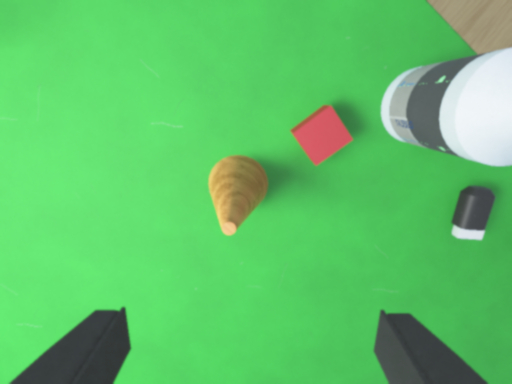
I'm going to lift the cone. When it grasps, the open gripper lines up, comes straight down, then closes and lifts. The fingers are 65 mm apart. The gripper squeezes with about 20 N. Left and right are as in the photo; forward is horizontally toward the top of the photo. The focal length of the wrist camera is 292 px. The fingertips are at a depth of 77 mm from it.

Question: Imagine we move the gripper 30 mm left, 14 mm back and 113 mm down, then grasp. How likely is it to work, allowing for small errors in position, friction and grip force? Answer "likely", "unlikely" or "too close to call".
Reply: likely
